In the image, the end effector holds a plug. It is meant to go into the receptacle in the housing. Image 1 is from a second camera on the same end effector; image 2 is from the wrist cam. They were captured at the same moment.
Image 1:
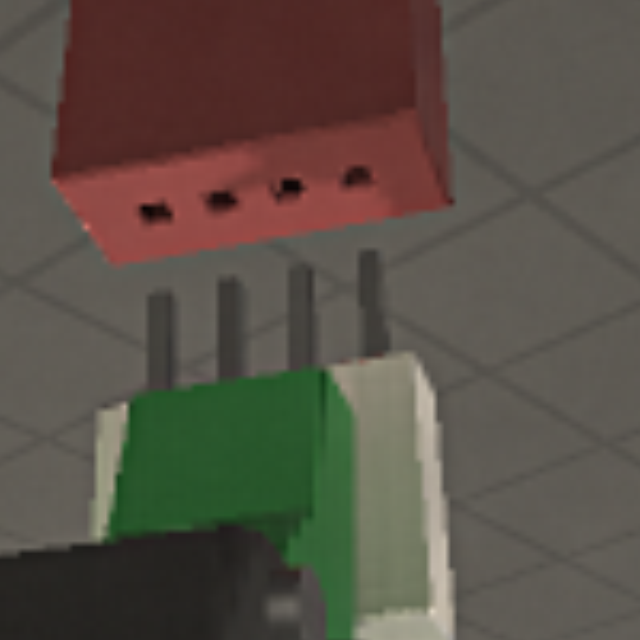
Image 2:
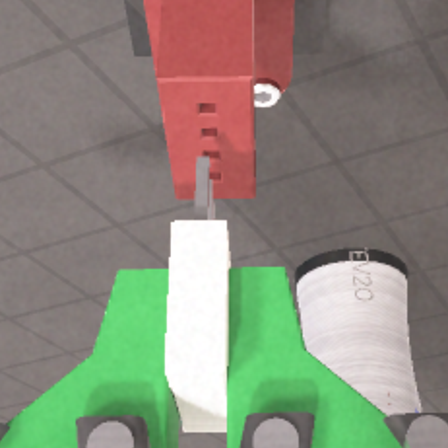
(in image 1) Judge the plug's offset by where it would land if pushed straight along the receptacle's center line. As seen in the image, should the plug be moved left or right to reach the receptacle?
Left
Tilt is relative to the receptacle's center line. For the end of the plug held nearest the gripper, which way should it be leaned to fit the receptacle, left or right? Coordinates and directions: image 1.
left
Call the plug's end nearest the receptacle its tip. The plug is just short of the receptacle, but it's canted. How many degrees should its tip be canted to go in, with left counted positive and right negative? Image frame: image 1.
-2°
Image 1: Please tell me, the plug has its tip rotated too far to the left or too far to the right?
Too far to the left.
